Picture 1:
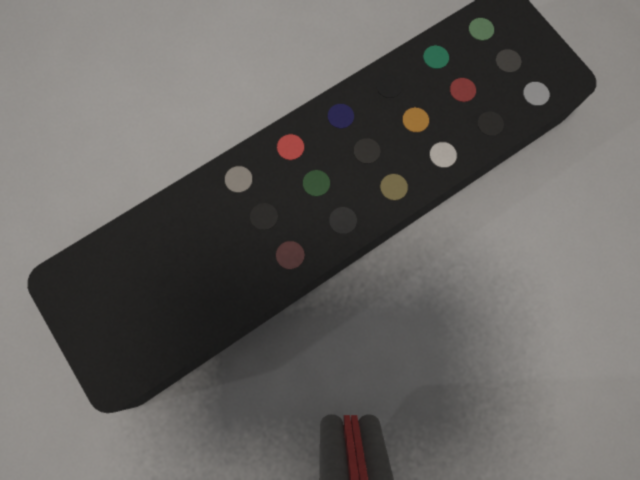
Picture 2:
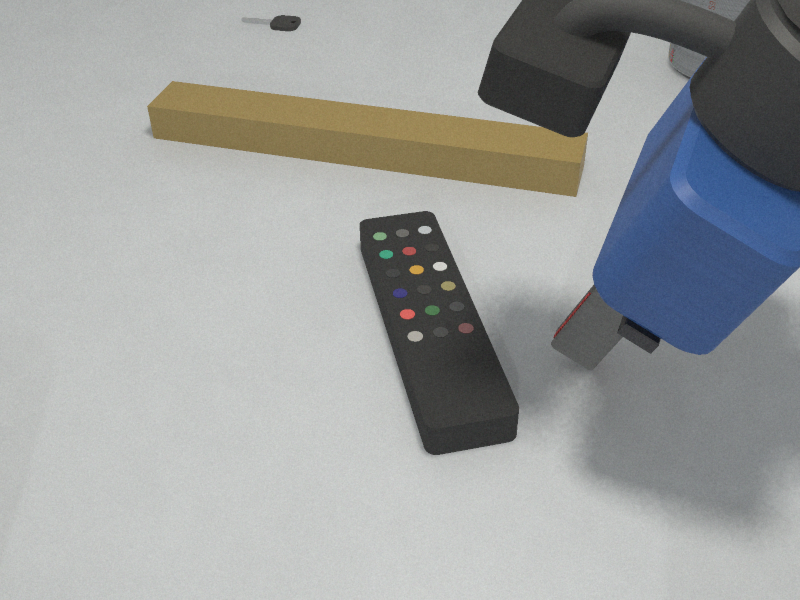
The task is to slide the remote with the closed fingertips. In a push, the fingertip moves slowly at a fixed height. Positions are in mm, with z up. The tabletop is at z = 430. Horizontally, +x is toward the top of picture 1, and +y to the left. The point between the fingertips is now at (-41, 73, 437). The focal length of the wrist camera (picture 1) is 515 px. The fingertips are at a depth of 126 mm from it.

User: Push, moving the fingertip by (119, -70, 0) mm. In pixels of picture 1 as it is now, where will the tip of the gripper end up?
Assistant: (575, 34)

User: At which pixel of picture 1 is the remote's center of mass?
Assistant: (328, 185)

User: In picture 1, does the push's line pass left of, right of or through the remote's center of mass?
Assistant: Right of it

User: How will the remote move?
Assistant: It slides, and turns counterclockwise by about 10° (seen from above).
